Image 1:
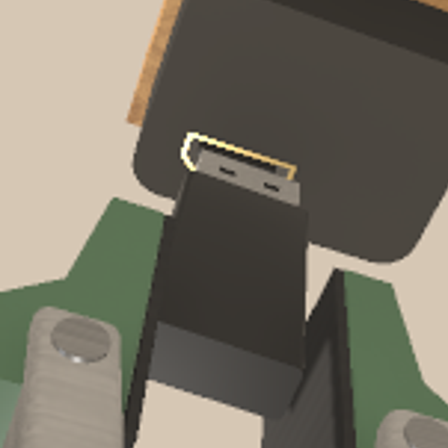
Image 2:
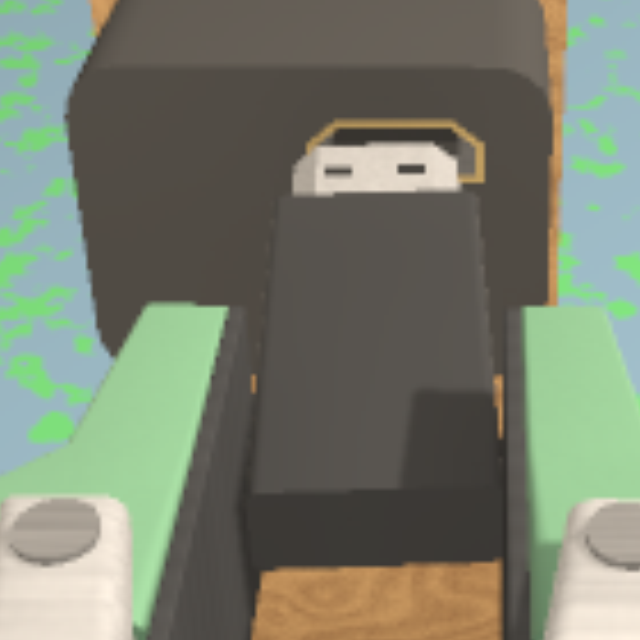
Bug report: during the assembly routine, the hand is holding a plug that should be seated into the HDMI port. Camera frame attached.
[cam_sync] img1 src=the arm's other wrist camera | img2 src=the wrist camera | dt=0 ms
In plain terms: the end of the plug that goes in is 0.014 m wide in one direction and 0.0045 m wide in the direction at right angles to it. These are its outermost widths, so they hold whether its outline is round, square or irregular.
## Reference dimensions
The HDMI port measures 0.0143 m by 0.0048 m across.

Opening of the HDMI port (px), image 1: (236, 167)
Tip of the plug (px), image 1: (246, 179)
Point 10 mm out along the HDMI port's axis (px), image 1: (232, 206)
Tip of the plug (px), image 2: (375, 165)
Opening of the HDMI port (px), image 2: (395, 152)
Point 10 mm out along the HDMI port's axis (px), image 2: (389, 211)
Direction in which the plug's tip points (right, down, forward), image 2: [-0.04, -0.58, 0.81]
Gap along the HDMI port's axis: 2 mm
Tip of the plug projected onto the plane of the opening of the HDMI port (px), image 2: (377, 152)
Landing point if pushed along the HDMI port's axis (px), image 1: (246, 170)
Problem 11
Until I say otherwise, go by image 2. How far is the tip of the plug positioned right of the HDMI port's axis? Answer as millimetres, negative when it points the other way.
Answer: -2
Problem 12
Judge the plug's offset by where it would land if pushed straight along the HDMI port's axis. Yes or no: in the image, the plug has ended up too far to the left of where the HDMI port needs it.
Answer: Yes
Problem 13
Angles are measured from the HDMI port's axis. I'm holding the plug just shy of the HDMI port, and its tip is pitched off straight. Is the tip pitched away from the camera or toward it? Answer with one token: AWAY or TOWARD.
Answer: TOWARD
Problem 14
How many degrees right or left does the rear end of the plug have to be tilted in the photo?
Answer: 4° left.
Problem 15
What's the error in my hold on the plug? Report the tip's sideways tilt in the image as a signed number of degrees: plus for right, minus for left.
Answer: -4°
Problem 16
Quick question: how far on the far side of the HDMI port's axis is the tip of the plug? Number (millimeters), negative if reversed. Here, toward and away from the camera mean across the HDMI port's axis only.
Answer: 0
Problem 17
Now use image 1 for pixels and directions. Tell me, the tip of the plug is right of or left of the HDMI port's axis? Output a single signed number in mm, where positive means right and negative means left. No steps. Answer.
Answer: 2
